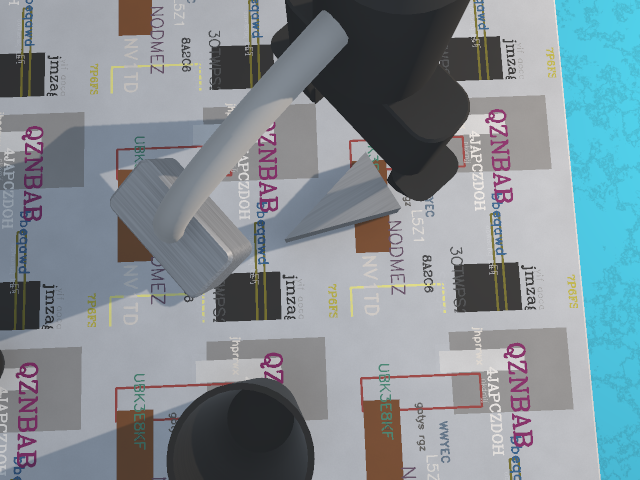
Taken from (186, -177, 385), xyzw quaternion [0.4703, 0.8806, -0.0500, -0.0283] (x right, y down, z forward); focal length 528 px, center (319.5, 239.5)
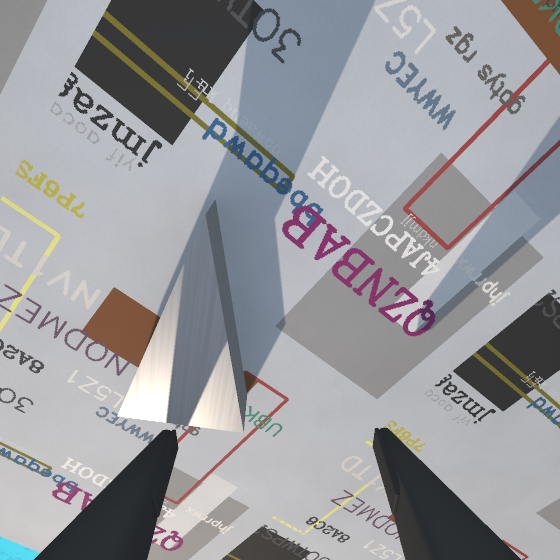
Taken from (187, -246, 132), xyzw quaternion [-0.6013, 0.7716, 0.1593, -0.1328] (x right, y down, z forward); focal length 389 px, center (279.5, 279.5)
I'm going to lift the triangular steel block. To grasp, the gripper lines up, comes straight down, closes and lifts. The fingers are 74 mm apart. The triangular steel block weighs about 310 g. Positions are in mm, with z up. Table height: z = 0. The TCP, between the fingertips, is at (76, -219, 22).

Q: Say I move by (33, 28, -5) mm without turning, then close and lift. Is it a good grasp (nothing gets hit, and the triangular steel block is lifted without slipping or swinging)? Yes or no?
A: Yes
